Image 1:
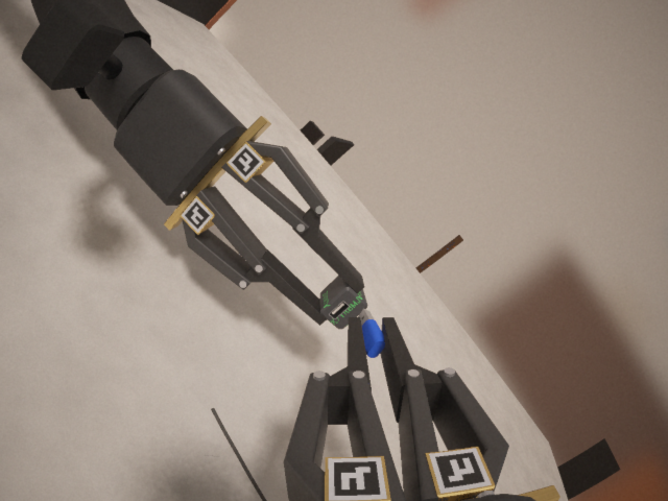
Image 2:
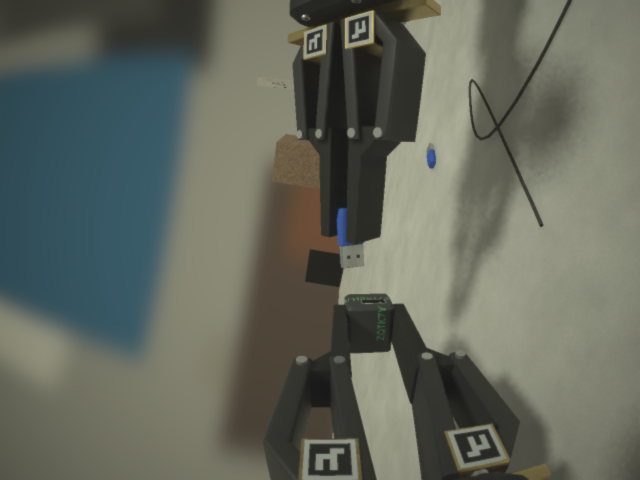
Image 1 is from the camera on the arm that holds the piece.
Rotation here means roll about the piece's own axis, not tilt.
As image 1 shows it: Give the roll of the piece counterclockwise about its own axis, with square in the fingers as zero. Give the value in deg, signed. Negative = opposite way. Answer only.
-31
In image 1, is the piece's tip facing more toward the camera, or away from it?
away
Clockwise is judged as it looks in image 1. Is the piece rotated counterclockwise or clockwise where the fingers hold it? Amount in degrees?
clockwise, 31 degrees
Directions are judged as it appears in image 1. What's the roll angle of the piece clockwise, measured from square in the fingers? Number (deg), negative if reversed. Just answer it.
31
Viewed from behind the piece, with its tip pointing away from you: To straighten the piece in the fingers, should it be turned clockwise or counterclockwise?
counterclockwise
